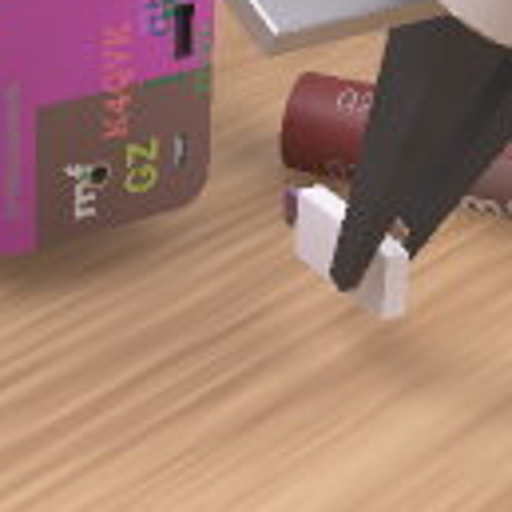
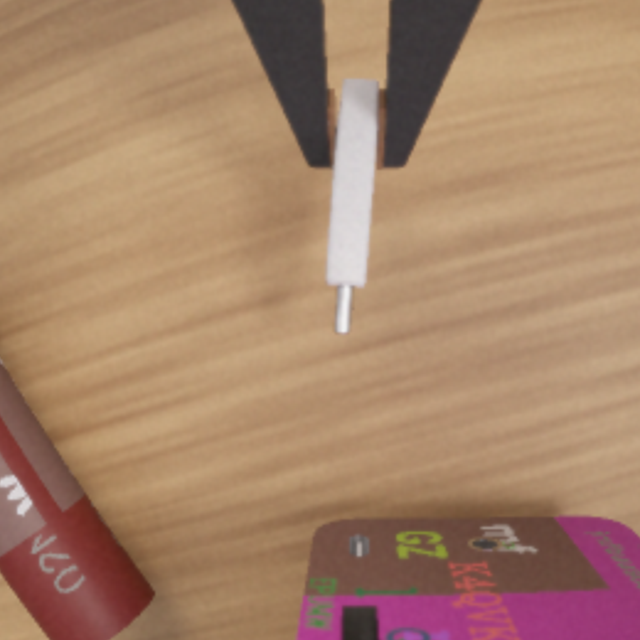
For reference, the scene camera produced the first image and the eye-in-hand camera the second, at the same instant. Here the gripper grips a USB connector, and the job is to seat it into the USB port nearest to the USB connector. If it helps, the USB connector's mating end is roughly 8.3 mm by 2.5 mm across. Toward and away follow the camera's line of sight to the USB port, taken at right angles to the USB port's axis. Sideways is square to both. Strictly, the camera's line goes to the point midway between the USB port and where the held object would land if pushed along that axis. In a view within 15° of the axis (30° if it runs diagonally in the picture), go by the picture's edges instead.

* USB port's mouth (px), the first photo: [180, 153]
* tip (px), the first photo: [288, 204]
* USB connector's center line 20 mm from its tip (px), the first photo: [345, 247]
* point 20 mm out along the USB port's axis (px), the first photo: [235, 189]
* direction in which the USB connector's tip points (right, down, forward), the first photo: [-0.39, -0.35, 0.85]
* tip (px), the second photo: [342, 332]
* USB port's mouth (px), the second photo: [359, 545]
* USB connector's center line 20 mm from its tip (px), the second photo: [352, 198]
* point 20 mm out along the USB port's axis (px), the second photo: [359, 424]
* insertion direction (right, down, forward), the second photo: [0.00, 0.98, 0.22]
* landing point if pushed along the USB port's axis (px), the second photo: [343, 550]
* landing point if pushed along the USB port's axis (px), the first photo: [190, 141]
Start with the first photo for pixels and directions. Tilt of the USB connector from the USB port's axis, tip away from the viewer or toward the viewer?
away
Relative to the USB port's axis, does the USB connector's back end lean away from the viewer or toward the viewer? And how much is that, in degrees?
3° toward
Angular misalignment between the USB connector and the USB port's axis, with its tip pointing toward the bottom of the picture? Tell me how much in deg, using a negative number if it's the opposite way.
-3
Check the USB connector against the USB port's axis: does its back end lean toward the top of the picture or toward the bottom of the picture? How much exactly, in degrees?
3° down
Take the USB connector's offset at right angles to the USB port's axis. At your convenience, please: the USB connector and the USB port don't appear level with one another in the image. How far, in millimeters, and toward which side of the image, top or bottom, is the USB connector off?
Toward the top, 3.3 mm
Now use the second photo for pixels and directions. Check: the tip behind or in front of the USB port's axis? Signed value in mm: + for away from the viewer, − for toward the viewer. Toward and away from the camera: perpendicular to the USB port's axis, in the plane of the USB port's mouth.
-2.1
